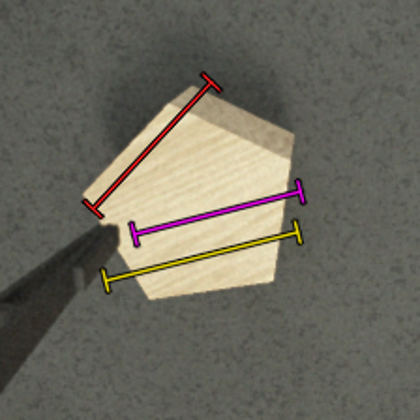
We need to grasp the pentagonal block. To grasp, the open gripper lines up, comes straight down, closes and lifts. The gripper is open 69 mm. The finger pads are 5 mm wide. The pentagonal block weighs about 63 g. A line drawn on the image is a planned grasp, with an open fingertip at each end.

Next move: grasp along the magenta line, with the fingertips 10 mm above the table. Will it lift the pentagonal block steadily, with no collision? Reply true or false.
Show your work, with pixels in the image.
Open fingertips: (134, 234) and (300, 191)
Way in: clear.
The fingers overlap it by 19 mm from their tips.
Width at the pads: 59 mm
Once gripped, the pads press on it about 20° from head-on.
Weight: about 63 g
Center of mass: (203, 191), 12 mm horizontally from the middle of where it's gripped
The pads can hold that.
Answer: true
